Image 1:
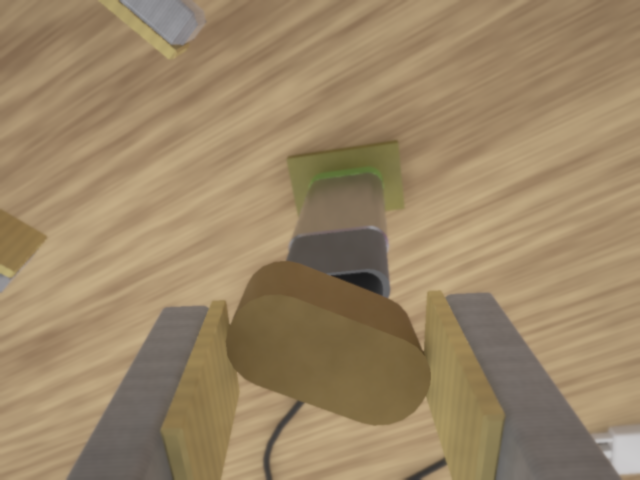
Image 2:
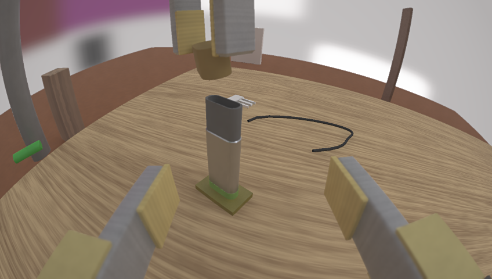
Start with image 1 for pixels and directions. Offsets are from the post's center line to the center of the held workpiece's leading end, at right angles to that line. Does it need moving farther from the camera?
Yes.
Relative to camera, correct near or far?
Far
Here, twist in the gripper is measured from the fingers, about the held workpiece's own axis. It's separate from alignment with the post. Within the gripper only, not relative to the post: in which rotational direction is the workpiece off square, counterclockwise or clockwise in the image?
Clockwise
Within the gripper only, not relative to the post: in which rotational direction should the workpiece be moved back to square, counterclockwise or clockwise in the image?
Counterclockwise
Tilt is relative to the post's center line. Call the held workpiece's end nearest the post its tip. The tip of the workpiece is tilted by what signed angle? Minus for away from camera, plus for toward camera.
-10°
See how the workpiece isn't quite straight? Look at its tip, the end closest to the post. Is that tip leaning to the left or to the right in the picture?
Left
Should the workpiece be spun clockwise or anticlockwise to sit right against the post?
anticlockwise
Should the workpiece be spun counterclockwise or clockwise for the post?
Counterclockwise
